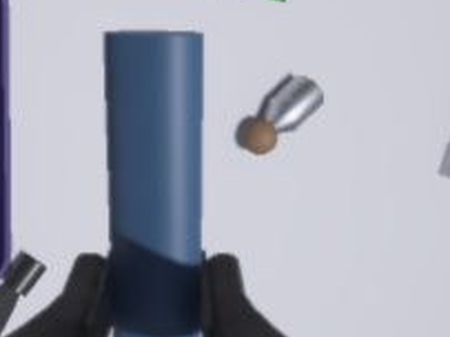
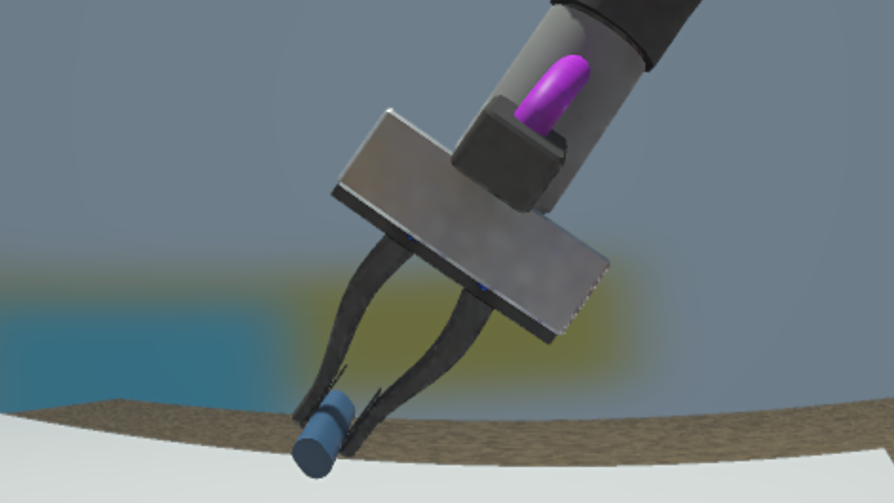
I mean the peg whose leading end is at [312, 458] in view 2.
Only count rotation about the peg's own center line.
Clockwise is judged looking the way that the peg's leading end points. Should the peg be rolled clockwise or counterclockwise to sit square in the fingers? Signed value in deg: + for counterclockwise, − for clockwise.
-19

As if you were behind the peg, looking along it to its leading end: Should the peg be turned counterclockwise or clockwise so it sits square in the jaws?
clockwise

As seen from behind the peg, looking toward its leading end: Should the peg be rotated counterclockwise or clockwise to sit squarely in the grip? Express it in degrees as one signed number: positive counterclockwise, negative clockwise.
-19

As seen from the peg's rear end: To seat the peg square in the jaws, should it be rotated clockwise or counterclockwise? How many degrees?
clockwise, 19°
